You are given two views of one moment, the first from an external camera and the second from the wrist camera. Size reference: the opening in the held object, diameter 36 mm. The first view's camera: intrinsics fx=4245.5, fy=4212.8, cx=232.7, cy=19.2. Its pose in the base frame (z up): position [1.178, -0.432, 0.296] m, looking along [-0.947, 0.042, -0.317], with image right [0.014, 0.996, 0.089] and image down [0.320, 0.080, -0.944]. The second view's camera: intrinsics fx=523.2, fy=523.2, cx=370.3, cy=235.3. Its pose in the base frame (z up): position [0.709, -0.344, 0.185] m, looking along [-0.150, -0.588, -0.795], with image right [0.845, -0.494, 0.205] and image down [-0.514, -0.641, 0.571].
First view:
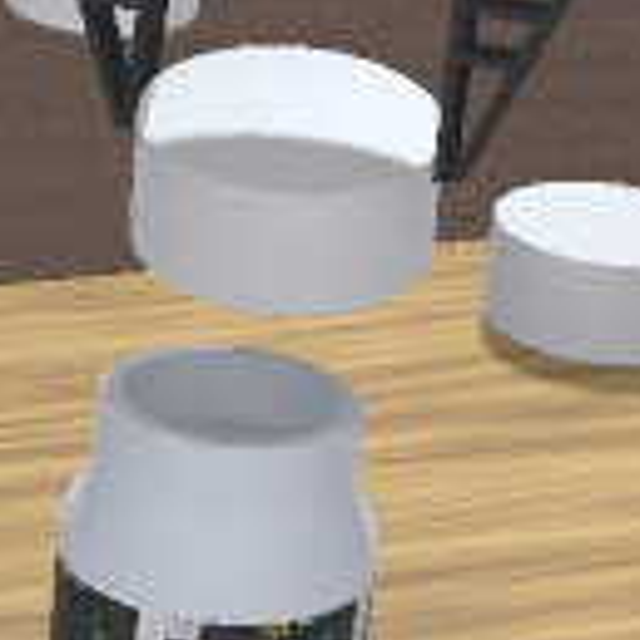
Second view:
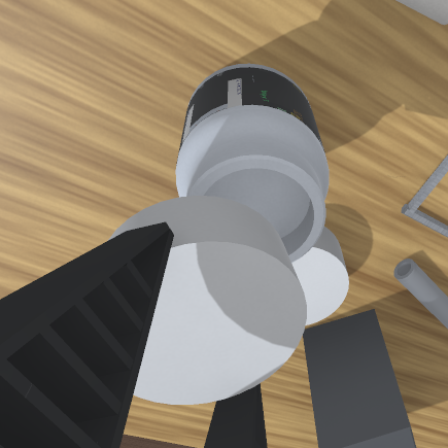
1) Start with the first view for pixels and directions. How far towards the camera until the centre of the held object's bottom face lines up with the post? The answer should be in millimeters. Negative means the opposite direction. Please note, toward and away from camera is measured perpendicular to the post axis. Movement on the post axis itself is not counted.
13.2

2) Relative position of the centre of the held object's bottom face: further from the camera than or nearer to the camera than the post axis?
Further

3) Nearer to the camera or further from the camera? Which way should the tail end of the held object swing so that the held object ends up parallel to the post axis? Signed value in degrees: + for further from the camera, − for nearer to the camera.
9

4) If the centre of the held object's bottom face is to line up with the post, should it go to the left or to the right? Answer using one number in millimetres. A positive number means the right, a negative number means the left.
-4.6

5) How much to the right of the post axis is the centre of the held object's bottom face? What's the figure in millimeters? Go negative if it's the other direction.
4.6

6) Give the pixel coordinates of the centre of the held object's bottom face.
[282, 239]

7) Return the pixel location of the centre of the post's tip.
[231, 395]

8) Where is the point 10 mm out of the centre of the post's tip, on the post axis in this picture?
[238, 325]

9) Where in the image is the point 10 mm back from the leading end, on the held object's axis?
[287, 174]

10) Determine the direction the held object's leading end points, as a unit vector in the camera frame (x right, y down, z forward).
[-0.06, 0.89, 0.46]

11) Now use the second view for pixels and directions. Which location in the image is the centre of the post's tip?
[257, 219]

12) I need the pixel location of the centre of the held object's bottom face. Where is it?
[198, 276]

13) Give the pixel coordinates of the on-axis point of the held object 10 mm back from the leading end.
[202, 303]

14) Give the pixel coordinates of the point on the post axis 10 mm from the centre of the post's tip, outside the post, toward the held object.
[258, 242]

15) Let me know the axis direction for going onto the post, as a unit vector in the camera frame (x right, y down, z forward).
[-0.21, -0.57, 0.80]

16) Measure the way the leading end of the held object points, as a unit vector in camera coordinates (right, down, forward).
[-0.35, -0.50, 0.79]

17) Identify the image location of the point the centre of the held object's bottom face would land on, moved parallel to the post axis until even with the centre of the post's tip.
[202, 231]

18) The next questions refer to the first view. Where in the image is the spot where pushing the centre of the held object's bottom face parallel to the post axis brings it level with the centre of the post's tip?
[269, 359]
